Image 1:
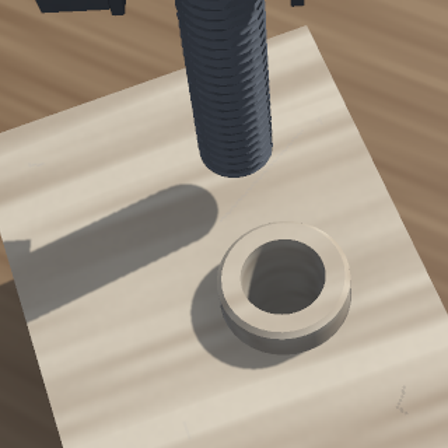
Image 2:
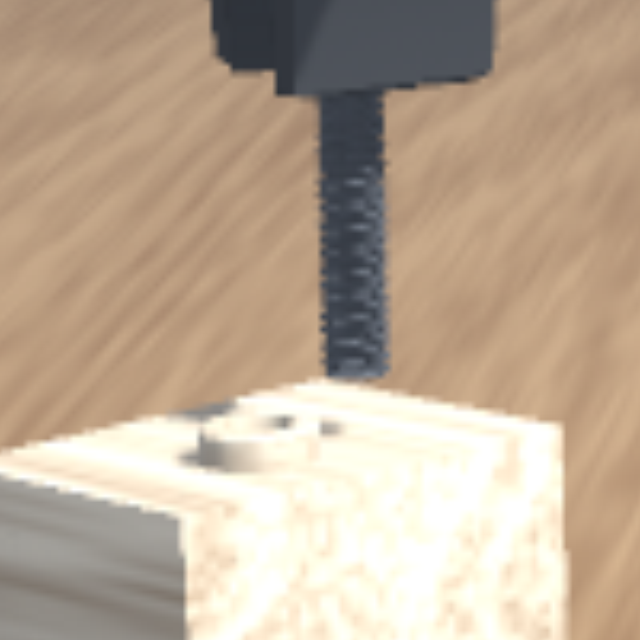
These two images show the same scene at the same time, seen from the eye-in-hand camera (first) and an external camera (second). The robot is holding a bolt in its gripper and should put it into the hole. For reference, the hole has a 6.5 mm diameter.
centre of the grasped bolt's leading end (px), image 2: (355, 373)

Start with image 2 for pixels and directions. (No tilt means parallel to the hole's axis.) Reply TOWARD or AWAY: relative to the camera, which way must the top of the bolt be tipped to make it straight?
AWAY

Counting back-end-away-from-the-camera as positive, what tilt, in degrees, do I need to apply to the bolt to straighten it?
2 degrees
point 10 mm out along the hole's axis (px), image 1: (273, 207)
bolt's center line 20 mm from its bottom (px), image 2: (350, 140)
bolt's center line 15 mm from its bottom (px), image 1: (222, 20)
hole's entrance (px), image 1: (282, 276)
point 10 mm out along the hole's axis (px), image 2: (252, 305)

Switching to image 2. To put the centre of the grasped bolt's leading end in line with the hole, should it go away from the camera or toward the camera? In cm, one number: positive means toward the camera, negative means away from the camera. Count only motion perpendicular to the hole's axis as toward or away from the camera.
0.7

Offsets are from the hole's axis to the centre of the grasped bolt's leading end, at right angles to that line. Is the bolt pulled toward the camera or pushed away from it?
pushed
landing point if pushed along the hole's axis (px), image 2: (356, 400)

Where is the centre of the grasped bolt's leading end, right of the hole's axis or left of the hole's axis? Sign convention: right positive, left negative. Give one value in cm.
0.8
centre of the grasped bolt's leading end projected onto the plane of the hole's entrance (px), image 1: (238, 164)
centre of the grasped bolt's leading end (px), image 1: (235, 148)

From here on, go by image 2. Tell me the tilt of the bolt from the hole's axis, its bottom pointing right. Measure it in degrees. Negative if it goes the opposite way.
-1

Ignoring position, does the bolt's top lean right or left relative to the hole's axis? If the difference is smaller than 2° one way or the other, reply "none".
none
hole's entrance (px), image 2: (257, 423)
